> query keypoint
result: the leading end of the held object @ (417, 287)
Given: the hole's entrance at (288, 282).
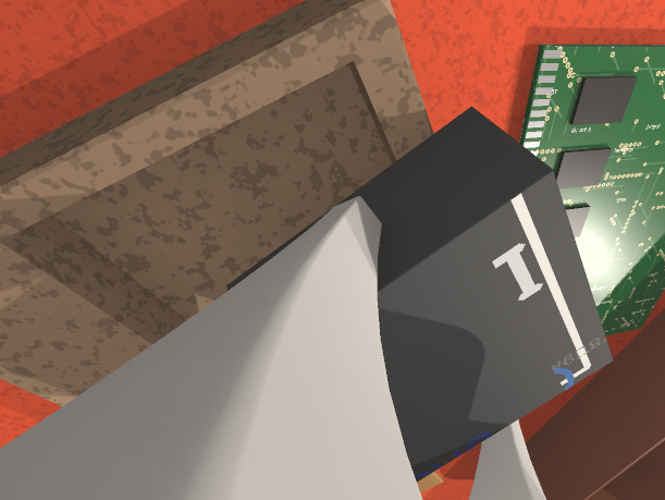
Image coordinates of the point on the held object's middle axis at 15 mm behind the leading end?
(444, 339)
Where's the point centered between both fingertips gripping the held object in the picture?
(446, 322)
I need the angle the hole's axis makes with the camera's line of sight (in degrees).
38
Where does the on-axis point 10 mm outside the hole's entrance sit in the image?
(294, 320)
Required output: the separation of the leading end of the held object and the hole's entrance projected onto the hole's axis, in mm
2.7
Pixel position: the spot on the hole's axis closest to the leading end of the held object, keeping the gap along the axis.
(289, 292)
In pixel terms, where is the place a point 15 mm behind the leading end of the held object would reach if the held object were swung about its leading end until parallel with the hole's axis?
(443, 341)
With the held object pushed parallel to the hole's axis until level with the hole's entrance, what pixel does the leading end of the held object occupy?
(413, 278)
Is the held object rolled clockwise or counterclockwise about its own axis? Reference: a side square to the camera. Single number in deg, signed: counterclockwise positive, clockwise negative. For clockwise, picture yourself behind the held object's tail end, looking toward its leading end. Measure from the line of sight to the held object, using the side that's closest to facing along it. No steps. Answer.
+9
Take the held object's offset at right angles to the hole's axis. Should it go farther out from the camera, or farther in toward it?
Farther in toward the camera, 7.8 mm.
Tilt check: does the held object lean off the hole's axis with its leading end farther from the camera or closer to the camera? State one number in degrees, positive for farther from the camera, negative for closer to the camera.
+2
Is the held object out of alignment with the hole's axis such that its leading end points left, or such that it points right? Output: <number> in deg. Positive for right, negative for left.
-1
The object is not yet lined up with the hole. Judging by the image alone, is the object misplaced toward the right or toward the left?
Toward the right
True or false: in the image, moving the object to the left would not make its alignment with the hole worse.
True
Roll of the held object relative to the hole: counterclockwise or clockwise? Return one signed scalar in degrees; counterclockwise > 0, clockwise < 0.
+9
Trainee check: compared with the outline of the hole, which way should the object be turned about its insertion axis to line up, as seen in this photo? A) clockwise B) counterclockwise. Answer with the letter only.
A
